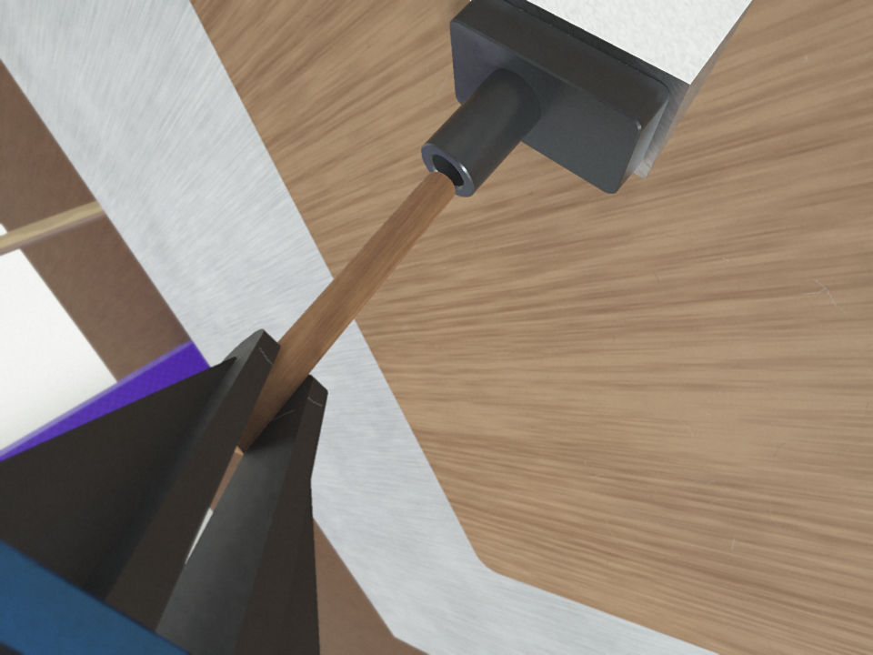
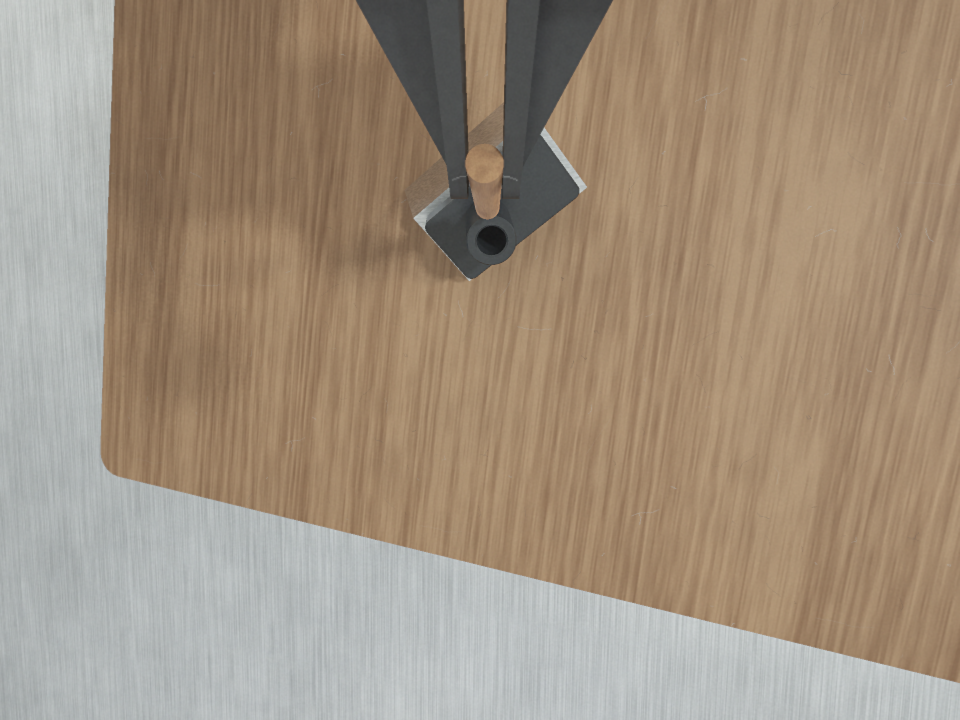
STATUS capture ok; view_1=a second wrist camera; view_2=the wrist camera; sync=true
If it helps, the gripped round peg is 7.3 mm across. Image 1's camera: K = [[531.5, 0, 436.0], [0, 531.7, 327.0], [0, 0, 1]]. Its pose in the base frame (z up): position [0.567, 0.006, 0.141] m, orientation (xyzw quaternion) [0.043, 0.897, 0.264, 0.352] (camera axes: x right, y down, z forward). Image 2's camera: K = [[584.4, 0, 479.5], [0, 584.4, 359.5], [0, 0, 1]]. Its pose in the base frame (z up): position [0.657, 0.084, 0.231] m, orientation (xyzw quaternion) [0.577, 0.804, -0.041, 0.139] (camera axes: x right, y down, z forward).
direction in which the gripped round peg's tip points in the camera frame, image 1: [0.49, -0.71, 0.51]
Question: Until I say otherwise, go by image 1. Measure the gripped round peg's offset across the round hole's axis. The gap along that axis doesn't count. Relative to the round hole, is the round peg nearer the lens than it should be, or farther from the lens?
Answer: Nearer
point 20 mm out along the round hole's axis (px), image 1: (391,231)
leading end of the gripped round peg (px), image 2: (487,207)
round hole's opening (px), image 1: (446,172)
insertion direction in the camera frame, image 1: [0.64, -0.74, 0.19]
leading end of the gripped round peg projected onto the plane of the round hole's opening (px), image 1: (467,157)
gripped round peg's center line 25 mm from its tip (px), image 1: (375,261)
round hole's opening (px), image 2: (491,241)
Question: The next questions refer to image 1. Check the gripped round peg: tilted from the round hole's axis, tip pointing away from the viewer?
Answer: yes
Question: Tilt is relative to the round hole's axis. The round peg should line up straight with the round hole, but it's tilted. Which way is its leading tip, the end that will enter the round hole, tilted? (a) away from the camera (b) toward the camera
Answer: a
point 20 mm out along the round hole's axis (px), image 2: (495,260)
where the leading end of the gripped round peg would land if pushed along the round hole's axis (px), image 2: (486,200)
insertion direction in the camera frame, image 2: [-0.03, -0.47, 0.88]
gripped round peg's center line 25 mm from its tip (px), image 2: (486,195)
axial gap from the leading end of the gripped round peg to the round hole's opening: 9.2 mm
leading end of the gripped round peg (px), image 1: (440,186)
